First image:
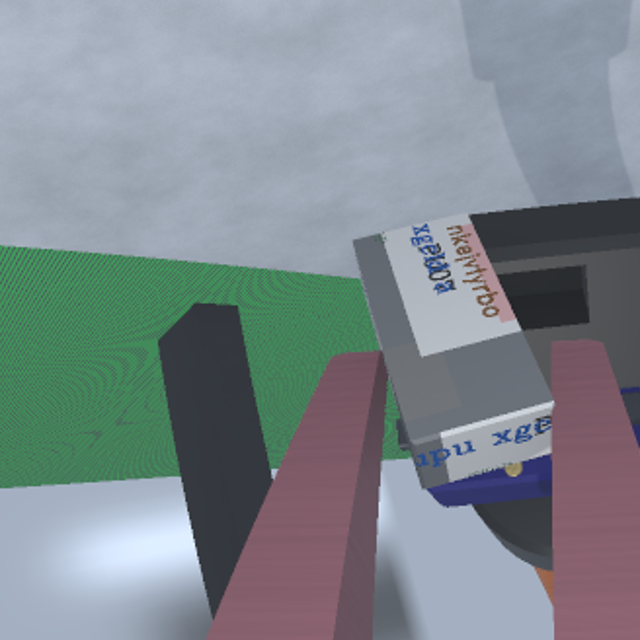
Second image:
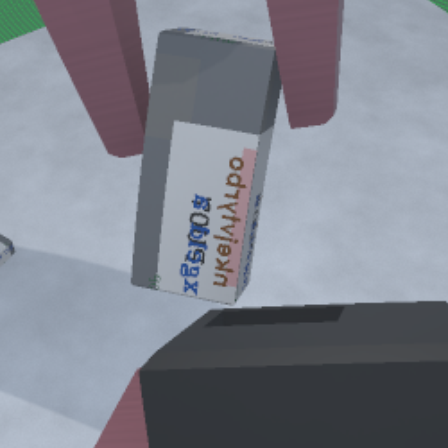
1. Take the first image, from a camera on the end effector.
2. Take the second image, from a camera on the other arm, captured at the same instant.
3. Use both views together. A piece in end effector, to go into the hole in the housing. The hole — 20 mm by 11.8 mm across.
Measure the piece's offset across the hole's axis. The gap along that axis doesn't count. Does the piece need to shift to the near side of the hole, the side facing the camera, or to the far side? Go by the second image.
near
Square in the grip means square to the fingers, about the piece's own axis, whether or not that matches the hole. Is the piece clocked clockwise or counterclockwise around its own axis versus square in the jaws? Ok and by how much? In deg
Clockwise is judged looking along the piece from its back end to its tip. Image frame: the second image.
clockwise, 2.5 deg
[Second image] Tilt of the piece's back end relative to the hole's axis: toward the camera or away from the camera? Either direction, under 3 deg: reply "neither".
toward
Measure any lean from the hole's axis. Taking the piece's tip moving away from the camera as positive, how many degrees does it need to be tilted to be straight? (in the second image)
-14.8°
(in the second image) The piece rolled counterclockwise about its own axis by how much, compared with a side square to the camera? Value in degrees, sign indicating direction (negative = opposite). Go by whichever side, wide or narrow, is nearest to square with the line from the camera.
-15.6
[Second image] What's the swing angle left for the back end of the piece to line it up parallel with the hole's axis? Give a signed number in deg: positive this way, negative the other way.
10.8
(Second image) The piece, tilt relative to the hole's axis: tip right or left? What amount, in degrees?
left, 10.8 deg
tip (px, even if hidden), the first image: (413, 249)
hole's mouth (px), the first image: (529, 300)
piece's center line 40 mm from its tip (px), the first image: (481, 433)
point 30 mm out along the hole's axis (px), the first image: (540, 409)
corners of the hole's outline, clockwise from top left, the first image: (467, 278), (585, 264), (589, 323), (476, 335)
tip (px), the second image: (190, 285)
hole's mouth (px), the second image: (276, 315)
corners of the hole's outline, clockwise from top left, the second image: (203, 327), (222, 311), (345, 306), (337, 321)
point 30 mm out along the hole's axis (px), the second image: (265, 117)
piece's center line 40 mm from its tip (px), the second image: (222, 53)
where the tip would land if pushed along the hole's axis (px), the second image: (192, 303)
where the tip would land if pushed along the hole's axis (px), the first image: (414, 240)
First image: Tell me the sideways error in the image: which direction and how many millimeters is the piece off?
Left, 19 mm
